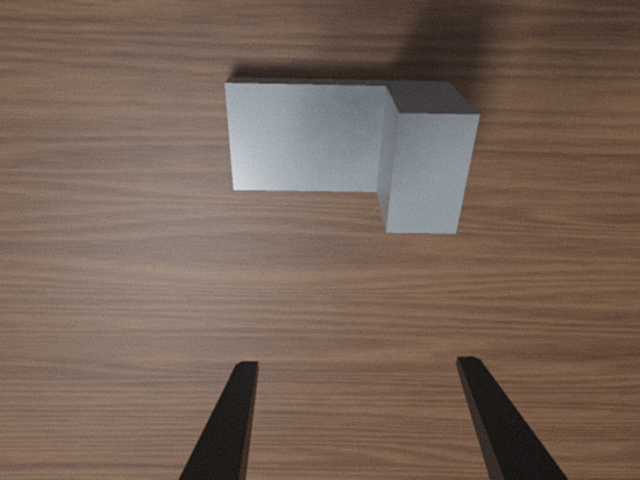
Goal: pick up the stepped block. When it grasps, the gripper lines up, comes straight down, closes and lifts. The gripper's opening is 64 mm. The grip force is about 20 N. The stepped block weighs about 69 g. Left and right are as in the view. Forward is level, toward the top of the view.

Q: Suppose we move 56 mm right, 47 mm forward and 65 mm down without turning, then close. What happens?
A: A finger hits the stepped block on the way in.

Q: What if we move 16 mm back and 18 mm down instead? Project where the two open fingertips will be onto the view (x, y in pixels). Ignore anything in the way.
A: [266, 358] and [437, 355]

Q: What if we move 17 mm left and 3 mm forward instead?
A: [205, 357] and [405, 352]

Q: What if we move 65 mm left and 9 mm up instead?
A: [42, 386] and [250, 382]

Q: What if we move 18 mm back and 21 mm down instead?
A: [267, 355] and [435, 351]
